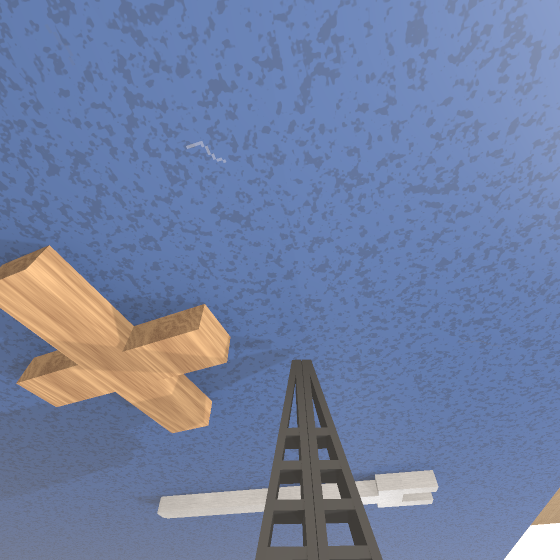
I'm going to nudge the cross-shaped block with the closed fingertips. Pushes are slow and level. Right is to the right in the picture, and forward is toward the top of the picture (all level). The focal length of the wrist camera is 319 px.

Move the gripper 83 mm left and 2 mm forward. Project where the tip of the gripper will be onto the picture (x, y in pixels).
[87, 363]

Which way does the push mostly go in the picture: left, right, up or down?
left

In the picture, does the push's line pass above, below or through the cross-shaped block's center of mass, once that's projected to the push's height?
Through it

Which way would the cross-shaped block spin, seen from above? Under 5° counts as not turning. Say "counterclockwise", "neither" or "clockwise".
neither
